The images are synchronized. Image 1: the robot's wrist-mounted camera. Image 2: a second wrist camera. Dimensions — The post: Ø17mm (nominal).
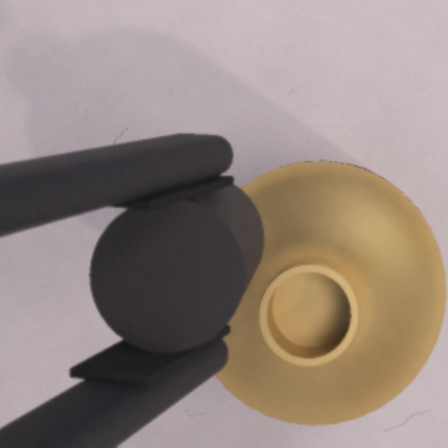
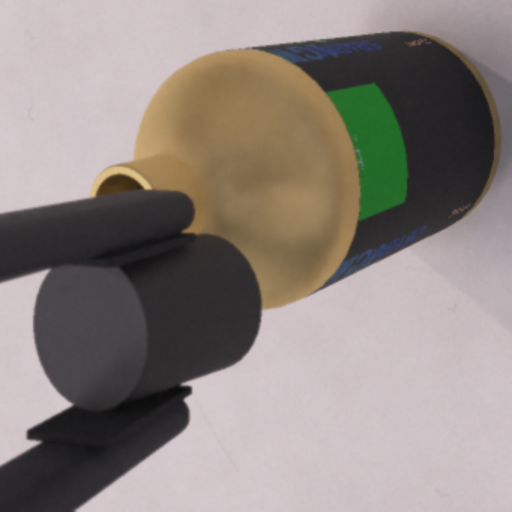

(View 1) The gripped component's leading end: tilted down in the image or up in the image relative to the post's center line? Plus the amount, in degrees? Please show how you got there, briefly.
Leading end at [199, 239]
20 mm back along its center line: [175, 266]
If it were straight, that would be at [176, 249]
The difference has a component of 17.3 px down in the image
At about 7.09 px/mm, that's 17.3 / 7.09 = 2.4 mm
Its rear end leans asin(2.4 / 20) = 7° that way, so its leading end points up in the image
Answer: Up, 7°
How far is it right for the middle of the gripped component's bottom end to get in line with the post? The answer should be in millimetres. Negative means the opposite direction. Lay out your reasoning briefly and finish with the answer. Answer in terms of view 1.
Leading end at [199, 239], post at [309, 315]
Gap along the axis ≈ 1.4 mm
Pushed straight on, it lands at [200, 238]
Its miss has a component of 109.7 px left
Scale that way ≈ 6.09 px/mm
Offset = 109.7 / 6.09 = 18.0 mm
Answer: 18.0
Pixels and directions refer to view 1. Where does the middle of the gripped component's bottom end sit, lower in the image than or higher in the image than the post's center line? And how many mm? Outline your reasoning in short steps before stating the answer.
Leading end at [199, 239], post at [309, 315]
Gap along the axis ≈ 1.4 mm
Pushed straight on, it lands at [200, 238]
Its miss has a component of 77.2 px up in the image
Scale that way ≈ 6.19 px/mm
Offset = 77.2 / 6.19 = 12.5 mm
Answer: Higher, 12.5 mm
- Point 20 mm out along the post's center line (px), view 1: [301, 335]
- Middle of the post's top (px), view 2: [123, 214]
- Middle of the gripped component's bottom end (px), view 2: [208, 301]
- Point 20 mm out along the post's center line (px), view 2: [28, 242]
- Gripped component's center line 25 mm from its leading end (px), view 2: [90, 330]
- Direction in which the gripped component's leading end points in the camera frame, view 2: [0.50, 0.01, 0.86]
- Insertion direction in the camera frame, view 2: [0.51, -0.12, 0.85]
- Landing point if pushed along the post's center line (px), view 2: [214, 298]
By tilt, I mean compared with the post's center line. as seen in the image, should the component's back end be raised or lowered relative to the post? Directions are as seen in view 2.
it should be lowered.
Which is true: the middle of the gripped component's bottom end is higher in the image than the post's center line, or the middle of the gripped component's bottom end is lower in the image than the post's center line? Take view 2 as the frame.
Lower
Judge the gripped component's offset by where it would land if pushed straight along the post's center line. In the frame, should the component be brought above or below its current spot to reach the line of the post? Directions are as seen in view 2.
Above
